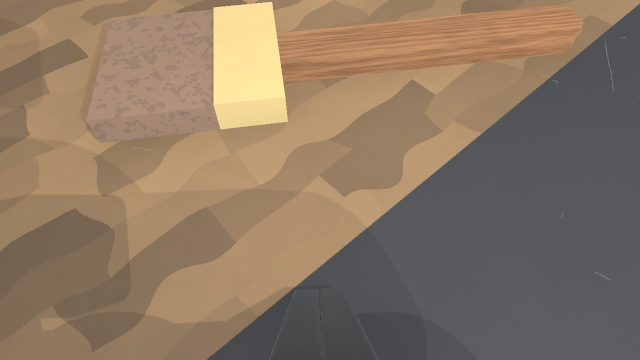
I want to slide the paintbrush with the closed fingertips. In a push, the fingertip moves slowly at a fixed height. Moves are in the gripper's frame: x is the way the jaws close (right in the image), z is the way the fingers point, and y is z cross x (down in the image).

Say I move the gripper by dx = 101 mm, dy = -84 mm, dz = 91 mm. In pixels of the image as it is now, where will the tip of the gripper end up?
(530, 21)

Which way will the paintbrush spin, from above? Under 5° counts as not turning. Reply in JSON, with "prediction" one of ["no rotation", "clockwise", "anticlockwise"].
{"prediction": "anticlockwise"}
